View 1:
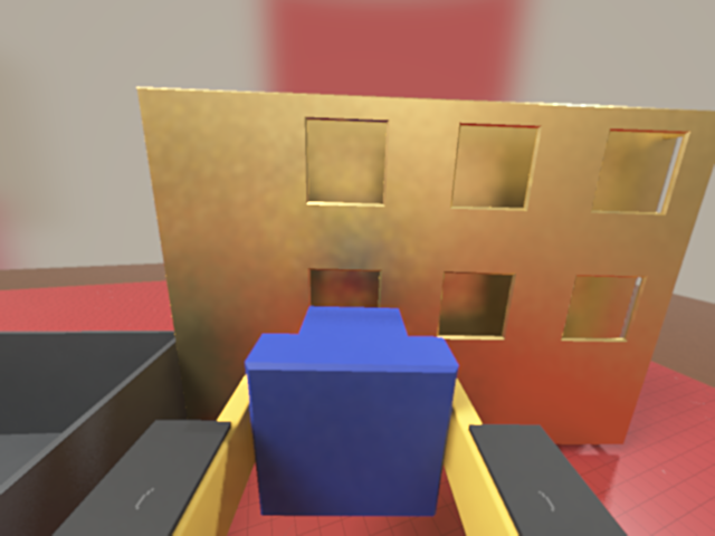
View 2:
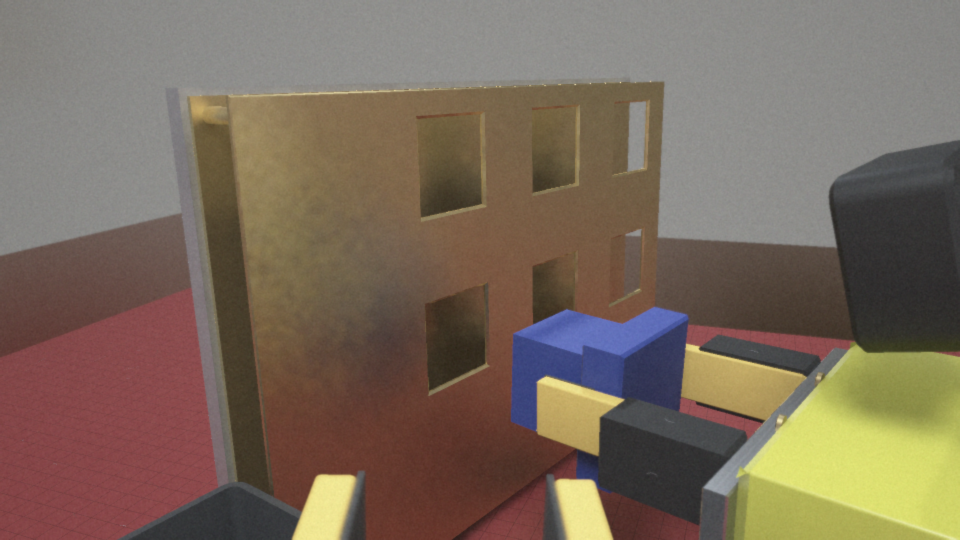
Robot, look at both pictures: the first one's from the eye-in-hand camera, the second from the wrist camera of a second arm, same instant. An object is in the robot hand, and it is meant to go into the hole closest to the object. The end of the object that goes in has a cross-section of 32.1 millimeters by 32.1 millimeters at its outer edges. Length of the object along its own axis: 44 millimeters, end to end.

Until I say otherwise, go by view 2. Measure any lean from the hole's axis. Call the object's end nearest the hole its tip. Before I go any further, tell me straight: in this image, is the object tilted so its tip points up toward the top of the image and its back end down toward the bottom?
Yes
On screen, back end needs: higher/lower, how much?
Higher, 2°
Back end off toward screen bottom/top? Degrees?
Toward screen bottom, 2°
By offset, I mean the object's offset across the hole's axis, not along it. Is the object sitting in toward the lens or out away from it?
out
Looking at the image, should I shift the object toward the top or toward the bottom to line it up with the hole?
Shift it toward the top of the image.
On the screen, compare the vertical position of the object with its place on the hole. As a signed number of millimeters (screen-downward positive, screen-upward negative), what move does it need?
-1.5 mm
